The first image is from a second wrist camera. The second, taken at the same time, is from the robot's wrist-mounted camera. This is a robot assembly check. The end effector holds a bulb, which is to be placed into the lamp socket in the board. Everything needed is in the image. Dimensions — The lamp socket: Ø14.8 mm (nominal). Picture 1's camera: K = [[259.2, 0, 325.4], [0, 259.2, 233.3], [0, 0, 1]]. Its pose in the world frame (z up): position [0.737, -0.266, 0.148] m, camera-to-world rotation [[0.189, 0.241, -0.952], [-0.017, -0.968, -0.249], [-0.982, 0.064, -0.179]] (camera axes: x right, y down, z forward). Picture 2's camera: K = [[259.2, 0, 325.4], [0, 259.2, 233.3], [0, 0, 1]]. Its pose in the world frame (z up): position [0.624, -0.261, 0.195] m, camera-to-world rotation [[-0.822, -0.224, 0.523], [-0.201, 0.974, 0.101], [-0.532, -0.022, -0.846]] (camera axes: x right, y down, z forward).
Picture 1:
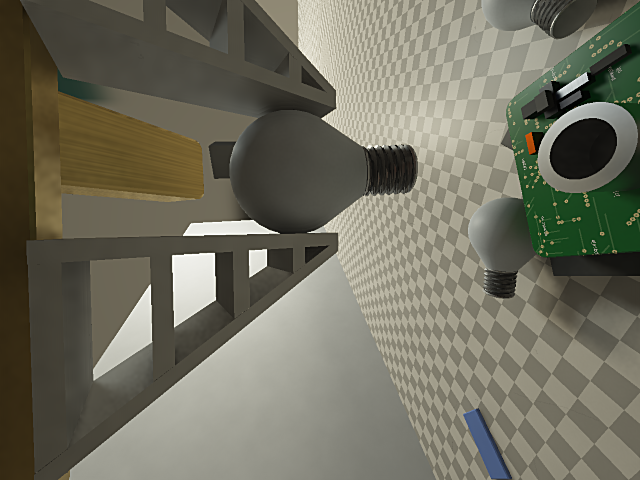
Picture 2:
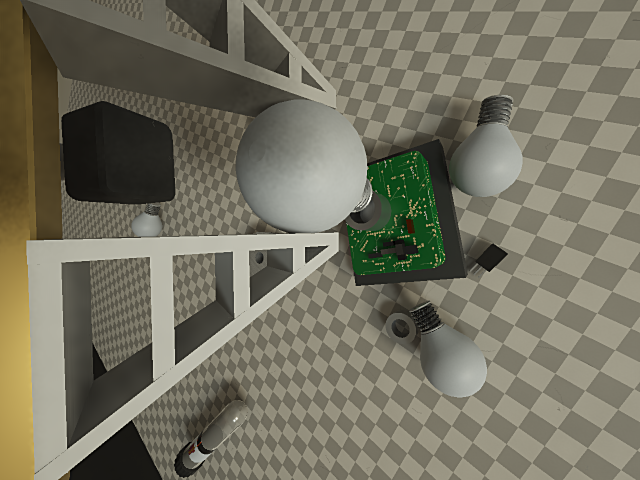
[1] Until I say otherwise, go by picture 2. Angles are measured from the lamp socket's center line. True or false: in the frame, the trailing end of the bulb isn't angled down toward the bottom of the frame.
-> True
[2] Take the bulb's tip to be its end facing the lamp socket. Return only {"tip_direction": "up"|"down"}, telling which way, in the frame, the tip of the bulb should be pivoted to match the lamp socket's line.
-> {"tip_direction": "up"}
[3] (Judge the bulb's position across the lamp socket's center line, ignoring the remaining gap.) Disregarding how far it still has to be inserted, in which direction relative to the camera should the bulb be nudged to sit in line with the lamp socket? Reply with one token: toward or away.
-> away
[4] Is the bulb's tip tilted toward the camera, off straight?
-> No.
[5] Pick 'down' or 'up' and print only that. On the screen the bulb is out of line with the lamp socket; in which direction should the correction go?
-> down
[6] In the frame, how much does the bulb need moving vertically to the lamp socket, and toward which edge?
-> 5.4 mm, toward the bottom edge
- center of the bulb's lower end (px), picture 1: x=407, y=169
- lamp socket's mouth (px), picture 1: x=579, y=149
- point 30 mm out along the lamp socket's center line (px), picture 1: x=475, y=150
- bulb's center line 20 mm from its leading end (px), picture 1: x=338, y=172
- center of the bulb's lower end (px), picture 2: x=354, y=193
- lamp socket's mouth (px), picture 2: x=361, y=209
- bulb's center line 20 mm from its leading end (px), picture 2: x=327, y=181
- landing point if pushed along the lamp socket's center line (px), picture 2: x=390, y=206
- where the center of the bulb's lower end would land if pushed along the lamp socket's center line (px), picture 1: x=524, y=166
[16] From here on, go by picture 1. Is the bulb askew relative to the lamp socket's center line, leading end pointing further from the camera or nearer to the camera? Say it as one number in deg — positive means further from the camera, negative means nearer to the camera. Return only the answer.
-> -2
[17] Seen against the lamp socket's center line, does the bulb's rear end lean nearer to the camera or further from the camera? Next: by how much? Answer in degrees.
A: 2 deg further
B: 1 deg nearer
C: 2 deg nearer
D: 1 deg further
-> A
